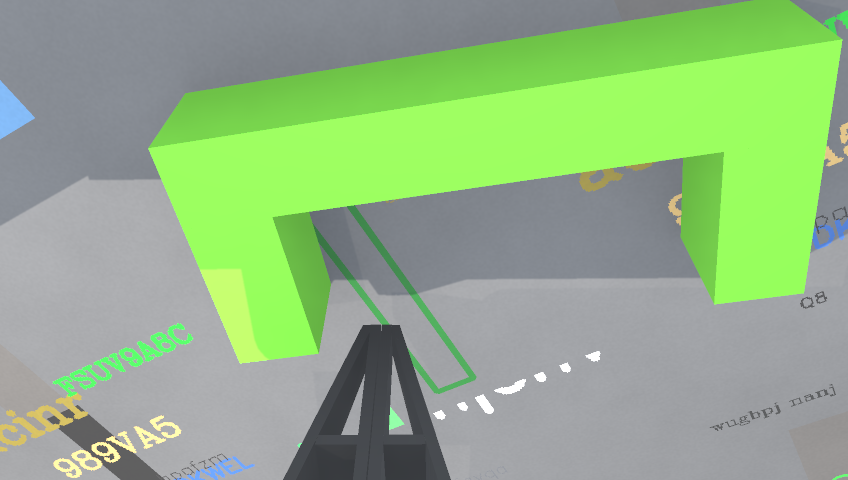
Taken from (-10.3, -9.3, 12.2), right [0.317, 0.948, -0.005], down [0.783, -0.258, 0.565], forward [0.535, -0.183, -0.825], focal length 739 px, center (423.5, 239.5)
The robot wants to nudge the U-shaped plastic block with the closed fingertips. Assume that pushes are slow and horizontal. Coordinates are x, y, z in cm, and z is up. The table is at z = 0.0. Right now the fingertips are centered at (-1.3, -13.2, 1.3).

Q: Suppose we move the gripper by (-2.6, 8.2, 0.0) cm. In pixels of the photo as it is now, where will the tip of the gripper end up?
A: (815, 96)

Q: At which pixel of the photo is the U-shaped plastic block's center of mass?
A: (487, 159)

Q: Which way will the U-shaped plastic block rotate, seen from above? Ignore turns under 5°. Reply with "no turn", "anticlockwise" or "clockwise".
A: anticlockwise

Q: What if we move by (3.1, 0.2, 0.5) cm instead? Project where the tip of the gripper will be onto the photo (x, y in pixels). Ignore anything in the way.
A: (439, 454)

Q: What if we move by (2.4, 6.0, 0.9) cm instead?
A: (725, 386)
